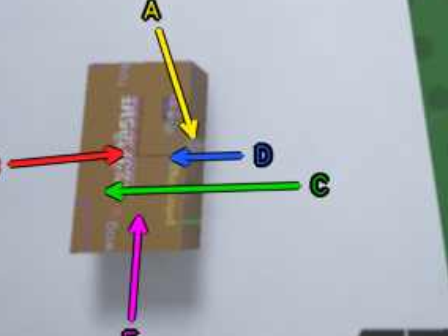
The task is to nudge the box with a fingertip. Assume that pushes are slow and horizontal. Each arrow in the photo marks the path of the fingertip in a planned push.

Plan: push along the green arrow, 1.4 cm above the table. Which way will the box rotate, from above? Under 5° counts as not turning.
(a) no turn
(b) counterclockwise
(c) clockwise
c
